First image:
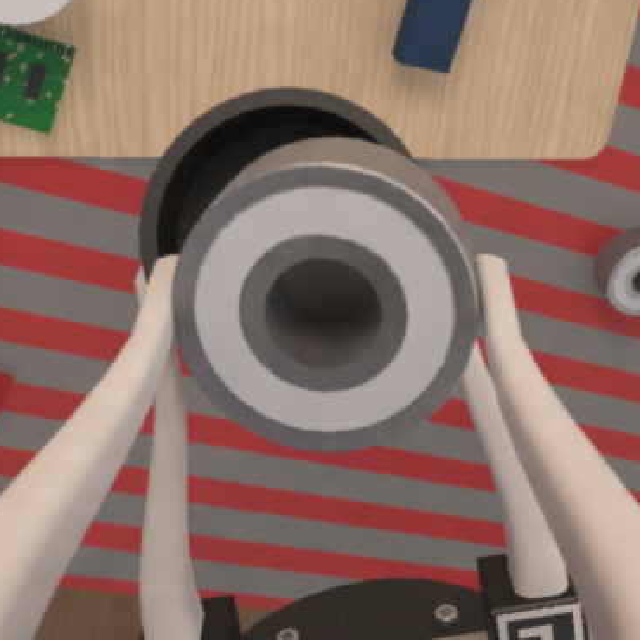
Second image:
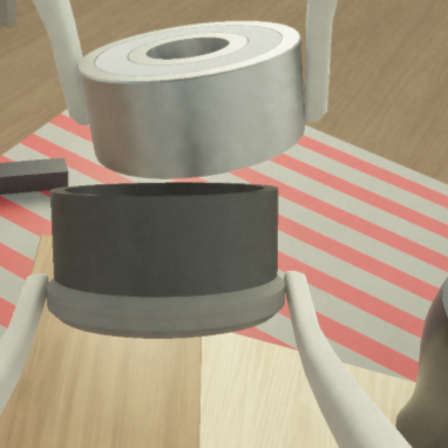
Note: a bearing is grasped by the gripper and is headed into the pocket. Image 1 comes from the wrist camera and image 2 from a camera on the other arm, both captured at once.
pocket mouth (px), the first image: (286, 232)
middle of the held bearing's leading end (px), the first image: (335, 273)
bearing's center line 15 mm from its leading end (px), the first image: (323, 312)
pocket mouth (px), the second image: (164, 188)
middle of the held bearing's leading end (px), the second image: (198, 135)
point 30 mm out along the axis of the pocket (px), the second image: (162, 27)
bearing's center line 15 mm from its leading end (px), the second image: (188, 52)
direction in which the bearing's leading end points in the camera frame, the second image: [0.13, 0.86, 0.50]
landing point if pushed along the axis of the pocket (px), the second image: (199, 190)
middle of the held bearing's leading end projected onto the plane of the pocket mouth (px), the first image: (337, 275)
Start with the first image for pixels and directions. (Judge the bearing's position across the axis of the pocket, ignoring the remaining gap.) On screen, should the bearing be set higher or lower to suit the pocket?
higher
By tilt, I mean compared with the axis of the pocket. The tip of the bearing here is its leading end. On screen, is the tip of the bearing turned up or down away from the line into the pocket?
up
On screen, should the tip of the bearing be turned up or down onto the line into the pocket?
down
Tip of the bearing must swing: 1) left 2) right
1
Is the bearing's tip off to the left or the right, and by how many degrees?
The right, 4°
